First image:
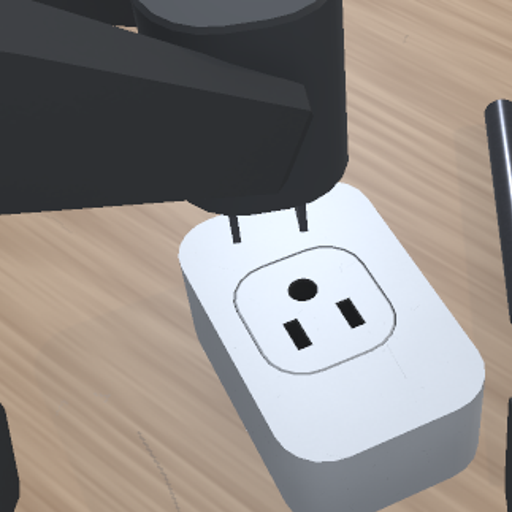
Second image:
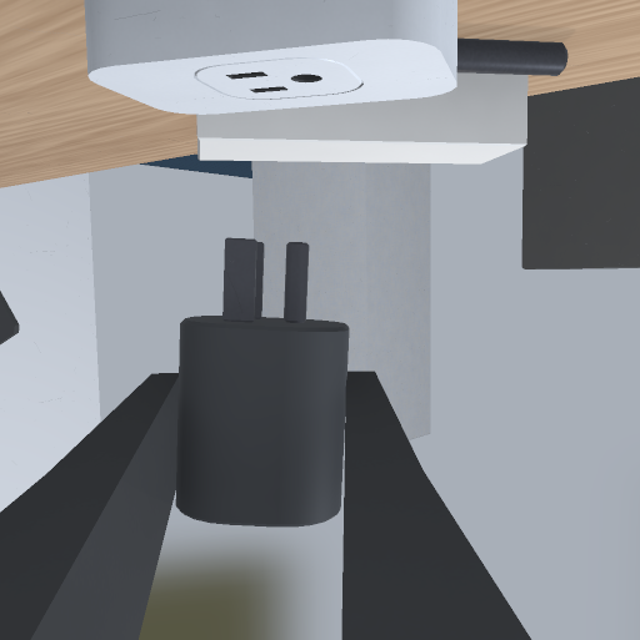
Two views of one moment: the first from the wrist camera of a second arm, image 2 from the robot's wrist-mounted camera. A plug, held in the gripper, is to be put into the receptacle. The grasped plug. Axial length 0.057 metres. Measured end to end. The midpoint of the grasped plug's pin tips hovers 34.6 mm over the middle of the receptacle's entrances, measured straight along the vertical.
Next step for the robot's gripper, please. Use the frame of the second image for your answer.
Swing the plug's rear end 3.4 deg right, pivoting on its tip. Roll it 14.9 deg counterclockwise, as seen from its rear end. Shift the plug 3 mm right and 8 mm away from the camera. Then slide it straight in.
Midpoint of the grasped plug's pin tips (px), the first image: (264, 206)
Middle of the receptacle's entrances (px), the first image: (314, 307)
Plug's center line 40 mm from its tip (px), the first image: (242, 39)
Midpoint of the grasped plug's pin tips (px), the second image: (270, 241)
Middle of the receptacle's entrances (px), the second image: (280, 80)
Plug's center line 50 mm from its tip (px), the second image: (261, 473)
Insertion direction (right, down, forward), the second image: [-0.01, -0.99, -0.11]
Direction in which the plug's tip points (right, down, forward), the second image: [0.05, -0.99, -0.11]
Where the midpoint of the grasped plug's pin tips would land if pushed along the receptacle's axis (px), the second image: (266, 70)
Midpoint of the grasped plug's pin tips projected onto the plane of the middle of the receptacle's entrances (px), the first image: (279, 321)

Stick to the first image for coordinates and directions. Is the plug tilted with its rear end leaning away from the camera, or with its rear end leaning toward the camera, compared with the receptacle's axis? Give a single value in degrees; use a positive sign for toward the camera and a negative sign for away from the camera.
3.4

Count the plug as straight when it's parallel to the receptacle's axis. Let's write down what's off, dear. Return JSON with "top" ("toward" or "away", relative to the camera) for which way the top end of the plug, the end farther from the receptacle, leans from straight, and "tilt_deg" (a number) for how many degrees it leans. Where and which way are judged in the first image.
{"top": "toward", "tilt_deg": 3.4}

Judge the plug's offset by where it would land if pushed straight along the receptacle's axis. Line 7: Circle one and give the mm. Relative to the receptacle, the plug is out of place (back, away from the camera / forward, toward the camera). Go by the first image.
Forward, toward the camera, 3 mm

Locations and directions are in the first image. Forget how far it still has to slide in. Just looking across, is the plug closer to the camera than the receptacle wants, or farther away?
closer
